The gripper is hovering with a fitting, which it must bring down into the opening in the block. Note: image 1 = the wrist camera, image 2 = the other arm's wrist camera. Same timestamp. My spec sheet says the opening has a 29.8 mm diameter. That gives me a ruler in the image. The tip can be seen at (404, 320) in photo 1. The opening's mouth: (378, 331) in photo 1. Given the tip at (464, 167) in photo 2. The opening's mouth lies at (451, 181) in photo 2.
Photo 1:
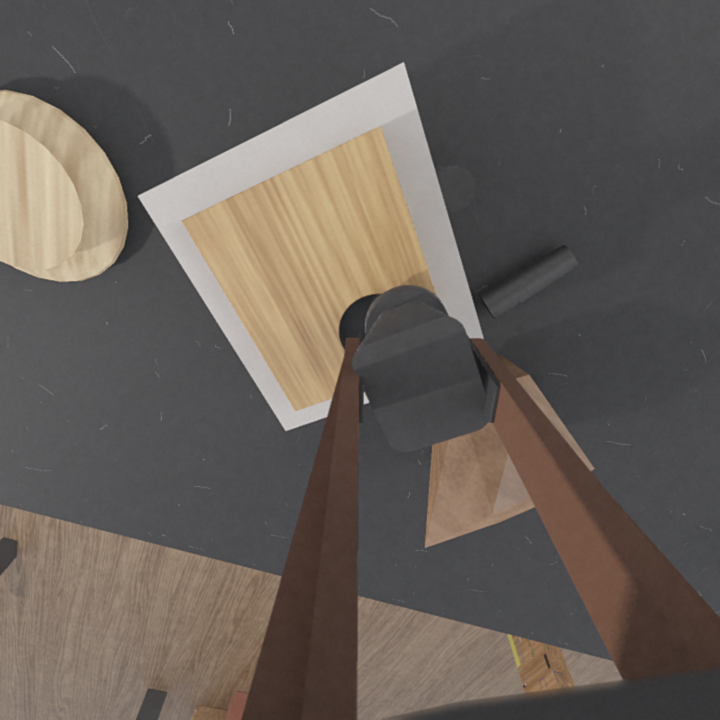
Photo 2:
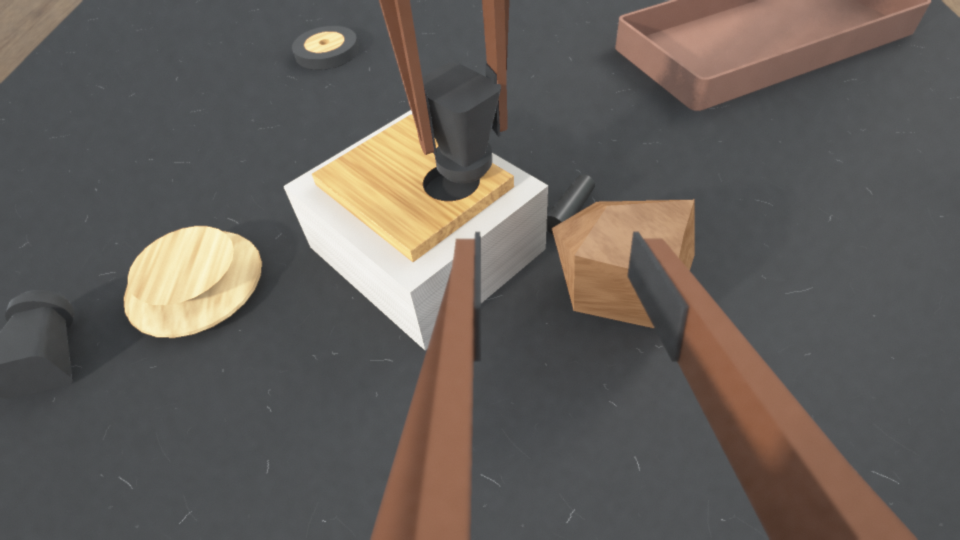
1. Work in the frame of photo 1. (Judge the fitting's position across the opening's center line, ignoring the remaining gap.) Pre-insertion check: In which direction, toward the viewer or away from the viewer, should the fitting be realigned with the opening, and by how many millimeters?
Away from the viewer, 3 mm
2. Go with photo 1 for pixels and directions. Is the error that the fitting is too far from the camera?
No
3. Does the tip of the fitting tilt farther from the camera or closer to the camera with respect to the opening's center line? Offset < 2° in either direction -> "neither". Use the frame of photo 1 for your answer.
neither
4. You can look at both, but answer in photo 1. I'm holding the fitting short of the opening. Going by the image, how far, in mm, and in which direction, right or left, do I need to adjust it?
10 mm, left
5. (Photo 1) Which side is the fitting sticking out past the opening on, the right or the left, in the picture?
right
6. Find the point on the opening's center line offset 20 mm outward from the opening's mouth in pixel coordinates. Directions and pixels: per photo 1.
(380, 356)
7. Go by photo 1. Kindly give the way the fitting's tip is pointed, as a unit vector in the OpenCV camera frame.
[0.00, -0.47, 0.88]
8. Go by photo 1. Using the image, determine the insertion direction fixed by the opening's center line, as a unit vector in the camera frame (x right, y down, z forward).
[0.00, -0.47, 0.88]
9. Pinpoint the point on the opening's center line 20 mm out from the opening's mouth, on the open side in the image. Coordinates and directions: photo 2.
(447, 150)
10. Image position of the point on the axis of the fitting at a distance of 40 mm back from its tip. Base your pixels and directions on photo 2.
(457, 101)
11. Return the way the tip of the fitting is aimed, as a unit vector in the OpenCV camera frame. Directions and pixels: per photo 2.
[0.06, 0.63, 0.77]
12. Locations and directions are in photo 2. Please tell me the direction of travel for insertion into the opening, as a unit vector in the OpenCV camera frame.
[0.06, 0.63, 0.77]
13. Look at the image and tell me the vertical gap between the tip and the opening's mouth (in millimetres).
1 mm
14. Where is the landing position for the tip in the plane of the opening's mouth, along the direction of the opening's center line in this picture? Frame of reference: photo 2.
(465, 169)
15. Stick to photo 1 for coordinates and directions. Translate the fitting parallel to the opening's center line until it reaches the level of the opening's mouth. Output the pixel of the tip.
(404, 318)
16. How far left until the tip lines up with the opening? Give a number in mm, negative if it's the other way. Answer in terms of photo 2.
8
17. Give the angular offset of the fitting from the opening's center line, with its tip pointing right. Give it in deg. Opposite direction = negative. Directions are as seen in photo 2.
0
